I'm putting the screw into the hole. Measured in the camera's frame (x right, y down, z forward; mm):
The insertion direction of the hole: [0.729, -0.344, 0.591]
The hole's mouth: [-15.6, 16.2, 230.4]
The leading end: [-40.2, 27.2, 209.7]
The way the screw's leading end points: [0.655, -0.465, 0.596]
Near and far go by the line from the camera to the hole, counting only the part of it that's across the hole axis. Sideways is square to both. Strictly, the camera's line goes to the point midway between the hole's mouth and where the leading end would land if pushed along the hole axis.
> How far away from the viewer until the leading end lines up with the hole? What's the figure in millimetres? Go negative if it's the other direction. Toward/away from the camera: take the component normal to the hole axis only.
1

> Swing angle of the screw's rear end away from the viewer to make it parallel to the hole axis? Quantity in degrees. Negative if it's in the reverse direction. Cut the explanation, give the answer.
0

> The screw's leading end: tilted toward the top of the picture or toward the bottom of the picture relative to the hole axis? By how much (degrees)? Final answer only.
Up, 8°
